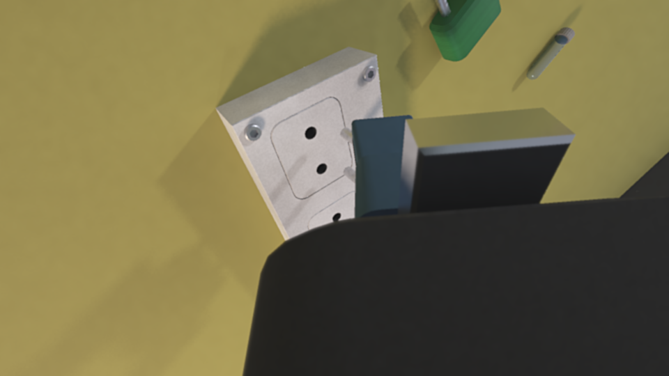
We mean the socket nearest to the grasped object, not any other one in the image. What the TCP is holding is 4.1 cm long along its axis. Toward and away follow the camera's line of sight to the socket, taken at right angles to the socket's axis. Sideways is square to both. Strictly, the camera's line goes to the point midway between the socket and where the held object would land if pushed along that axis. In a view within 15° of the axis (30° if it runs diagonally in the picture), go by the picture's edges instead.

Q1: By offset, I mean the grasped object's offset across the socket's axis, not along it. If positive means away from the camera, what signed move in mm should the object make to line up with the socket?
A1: -4.7 mm

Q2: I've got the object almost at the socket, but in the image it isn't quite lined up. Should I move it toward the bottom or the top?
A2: bottom

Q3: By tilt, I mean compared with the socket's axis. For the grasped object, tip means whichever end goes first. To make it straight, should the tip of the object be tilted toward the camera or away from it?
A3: The tip should be tilted 3° away from the camera.

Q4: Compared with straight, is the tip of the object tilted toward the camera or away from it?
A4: The tip is tilted 3° toward the camera.

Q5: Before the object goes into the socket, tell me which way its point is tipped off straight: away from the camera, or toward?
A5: Toward

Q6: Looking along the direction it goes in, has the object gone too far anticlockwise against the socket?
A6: No
